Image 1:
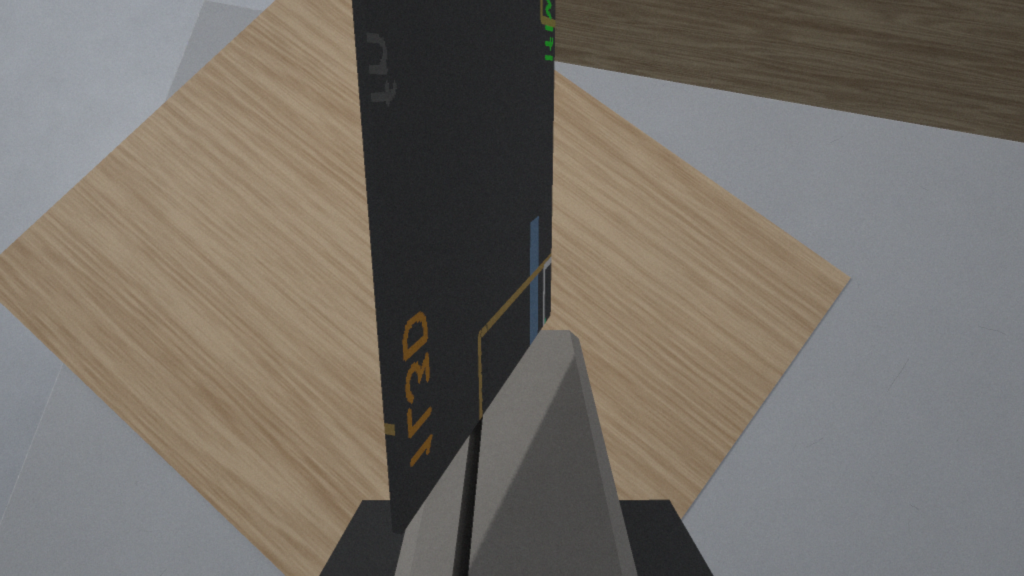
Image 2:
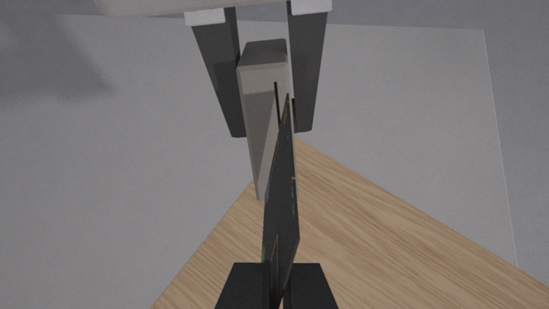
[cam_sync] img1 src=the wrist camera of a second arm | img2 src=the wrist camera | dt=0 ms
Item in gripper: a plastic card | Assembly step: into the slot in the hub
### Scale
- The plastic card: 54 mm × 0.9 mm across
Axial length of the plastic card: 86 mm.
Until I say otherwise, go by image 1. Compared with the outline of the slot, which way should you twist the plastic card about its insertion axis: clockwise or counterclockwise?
Twist it counterclockwise.

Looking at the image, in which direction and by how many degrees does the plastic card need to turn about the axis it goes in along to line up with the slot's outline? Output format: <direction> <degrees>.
counterclockwise 16

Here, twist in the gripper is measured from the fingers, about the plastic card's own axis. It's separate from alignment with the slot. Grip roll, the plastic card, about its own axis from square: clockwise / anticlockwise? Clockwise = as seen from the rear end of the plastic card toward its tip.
clockwise

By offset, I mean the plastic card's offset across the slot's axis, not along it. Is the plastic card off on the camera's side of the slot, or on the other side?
the other side

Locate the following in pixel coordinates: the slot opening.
[474, 440]

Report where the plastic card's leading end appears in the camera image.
[496, 391]

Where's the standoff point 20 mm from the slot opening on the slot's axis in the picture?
[470, 284]

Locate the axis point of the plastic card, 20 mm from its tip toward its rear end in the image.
[494, 232]

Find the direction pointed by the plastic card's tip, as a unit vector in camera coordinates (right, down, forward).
[0.00, 0.95, 0.31]

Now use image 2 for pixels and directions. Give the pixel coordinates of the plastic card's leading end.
[275, 148]

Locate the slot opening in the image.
[281, 137]

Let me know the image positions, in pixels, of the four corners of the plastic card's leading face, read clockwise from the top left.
[286, 95], [288, 96], [267, 192], [265, 192]

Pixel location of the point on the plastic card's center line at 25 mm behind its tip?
[275, 178]

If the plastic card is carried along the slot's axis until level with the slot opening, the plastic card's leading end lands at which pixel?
[275, 142]

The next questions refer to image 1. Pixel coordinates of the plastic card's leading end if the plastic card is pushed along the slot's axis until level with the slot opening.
[496, 430]
